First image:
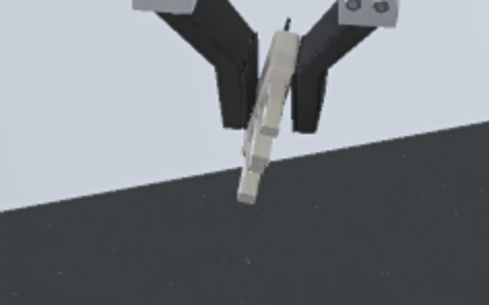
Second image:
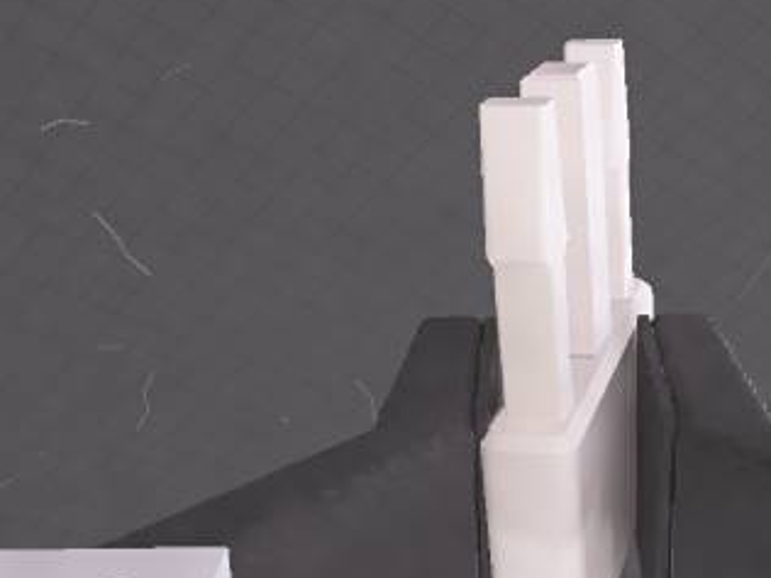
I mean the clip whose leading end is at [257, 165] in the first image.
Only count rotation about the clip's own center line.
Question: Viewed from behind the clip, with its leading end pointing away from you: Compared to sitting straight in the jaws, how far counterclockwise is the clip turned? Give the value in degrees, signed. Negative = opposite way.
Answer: 16

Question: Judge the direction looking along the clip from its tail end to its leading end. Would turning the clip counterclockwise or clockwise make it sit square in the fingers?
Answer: clockwise

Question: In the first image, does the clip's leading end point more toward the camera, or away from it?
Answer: toward
